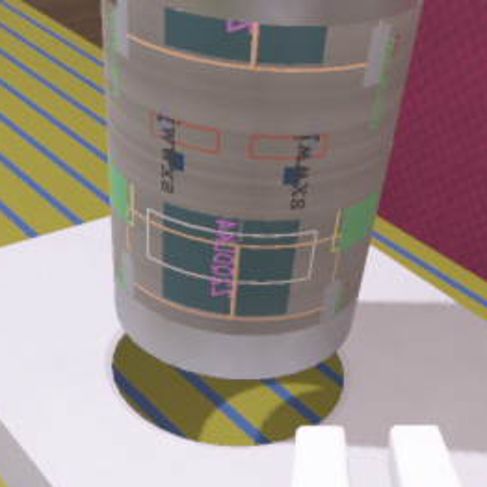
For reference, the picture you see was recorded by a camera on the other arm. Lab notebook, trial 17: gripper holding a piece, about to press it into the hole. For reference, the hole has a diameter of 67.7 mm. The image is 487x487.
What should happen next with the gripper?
It's lined up and straight, so guide it straight in.

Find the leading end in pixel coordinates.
(234, 308)

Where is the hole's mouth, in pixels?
(229, 362)

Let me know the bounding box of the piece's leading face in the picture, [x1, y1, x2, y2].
[123, 250, 343, 379]

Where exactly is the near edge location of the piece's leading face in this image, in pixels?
(227, 379)

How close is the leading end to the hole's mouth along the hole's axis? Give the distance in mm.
18.8 mm

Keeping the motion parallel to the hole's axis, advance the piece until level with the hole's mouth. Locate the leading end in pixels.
(229, 362)

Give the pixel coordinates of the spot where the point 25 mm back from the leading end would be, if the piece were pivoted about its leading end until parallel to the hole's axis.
(242, 225)

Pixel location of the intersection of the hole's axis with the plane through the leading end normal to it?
(234, 308)
